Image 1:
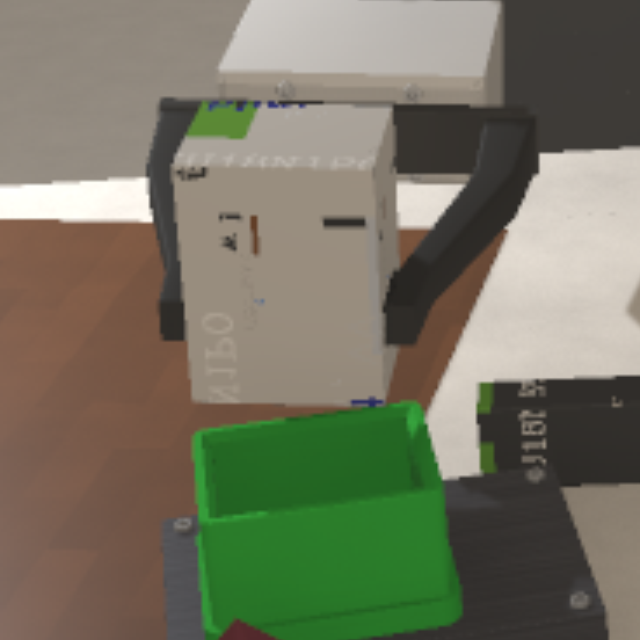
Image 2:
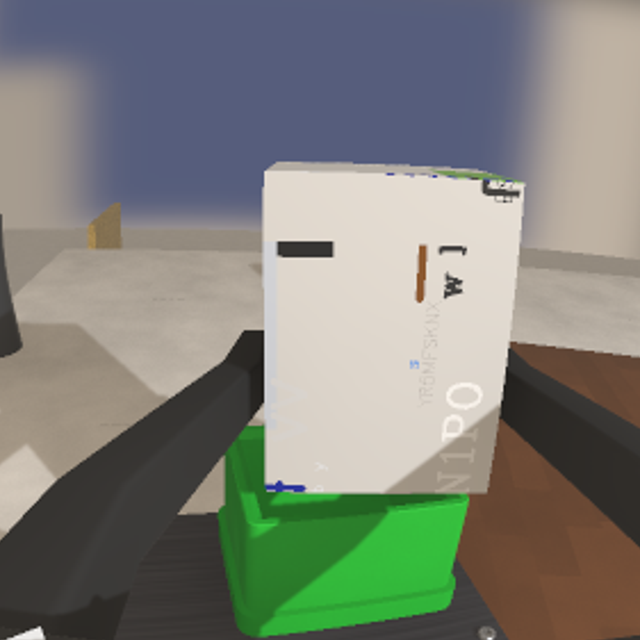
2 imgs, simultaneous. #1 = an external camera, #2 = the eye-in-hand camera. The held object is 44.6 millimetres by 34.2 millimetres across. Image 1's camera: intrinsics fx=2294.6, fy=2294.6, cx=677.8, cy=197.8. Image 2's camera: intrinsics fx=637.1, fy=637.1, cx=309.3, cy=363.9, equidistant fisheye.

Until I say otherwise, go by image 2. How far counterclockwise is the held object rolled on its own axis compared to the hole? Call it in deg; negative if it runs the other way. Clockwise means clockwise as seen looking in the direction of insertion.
-14
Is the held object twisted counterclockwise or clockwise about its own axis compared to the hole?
Clockwise
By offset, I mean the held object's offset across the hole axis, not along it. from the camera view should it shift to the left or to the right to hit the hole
to the left
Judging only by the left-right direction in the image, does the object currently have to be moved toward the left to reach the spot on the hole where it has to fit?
Yes
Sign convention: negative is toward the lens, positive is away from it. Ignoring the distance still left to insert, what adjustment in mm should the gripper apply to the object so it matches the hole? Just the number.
18
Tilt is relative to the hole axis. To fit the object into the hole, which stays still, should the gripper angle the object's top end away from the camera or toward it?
Angle the top end 3 degrees toward the camera.
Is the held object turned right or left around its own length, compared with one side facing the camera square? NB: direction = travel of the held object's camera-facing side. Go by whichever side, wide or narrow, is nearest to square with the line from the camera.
Right
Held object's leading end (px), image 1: (300, 367)
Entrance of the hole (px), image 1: (314, 459)
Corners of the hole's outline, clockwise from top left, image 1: (210, 436), (405, 409), (424, 483), (217, 513)
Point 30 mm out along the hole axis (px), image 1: (302, 345)
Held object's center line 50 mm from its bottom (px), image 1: (288, 179)
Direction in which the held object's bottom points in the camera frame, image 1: [-0.02, 0.89, 0.45]
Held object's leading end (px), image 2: (371, 453)
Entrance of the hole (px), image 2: (340, 463)
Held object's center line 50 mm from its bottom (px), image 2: (384, 226)
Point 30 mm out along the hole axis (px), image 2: (351, 356)
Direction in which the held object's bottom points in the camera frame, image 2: [-0.02, 0.94, 0.35]
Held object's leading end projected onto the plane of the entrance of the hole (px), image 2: (364, 506)
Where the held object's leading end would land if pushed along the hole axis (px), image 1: (306, 421)
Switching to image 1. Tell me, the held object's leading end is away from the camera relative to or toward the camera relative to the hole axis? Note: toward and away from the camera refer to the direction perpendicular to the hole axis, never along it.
Away
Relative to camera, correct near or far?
Near
